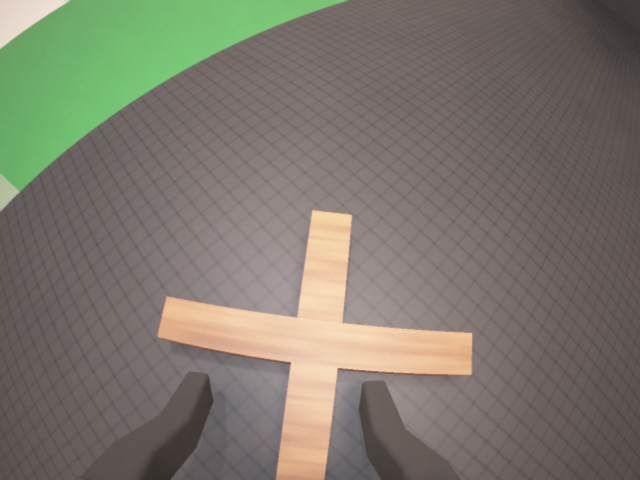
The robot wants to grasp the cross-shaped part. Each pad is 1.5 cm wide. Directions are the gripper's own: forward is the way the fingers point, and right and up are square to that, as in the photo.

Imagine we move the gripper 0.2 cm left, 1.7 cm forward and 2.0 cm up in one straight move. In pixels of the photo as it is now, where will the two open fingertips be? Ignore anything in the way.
[212, 319] and [355, 325]

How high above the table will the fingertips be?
1.5 cm

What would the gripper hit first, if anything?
The cross-shaped part

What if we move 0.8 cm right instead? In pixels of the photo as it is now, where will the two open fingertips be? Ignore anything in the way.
[231, 391] and [381, 395]

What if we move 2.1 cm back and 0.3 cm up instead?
[193, 425] and [369, 435]

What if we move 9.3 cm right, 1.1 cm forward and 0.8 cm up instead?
[458, 355] and [556, 344]
